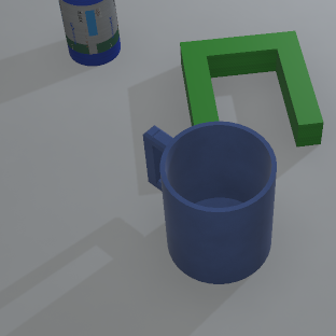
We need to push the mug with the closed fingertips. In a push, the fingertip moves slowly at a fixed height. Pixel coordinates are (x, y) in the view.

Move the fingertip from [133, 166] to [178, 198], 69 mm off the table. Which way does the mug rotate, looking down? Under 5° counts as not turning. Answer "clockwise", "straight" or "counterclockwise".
counterclockwise
